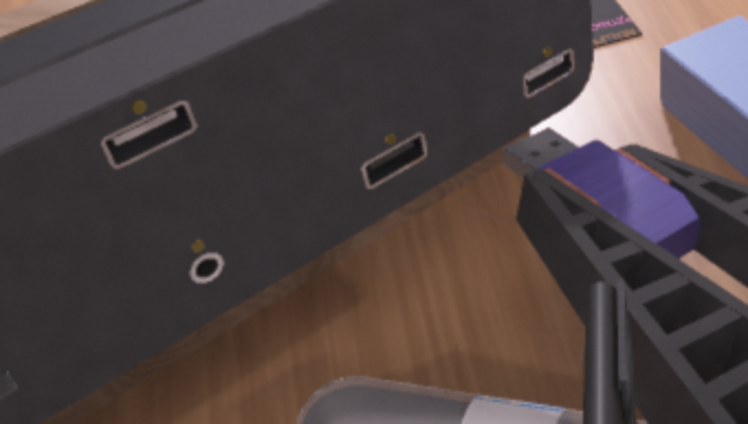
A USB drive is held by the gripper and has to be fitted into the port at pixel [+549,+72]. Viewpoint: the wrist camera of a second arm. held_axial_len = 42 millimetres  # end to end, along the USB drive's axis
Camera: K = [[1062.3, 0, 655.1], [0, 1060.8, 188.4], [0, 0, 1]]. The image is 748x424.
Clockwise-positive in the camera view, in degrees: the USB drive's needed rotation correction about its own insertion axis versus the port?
-7°

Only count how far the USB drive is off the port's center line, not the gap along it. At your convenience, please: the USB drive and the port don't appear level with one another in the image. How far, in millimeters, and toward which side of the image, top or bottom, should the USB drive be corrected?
Toward the top, 15 mm

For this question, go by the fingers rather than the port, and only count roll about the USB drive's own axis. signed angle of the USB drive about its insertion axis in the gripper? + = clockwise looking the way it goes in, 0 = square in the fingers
-12°

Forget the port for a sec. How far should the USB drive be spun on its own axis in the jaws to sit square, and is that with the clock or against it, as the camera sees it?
12 degrees with the clock
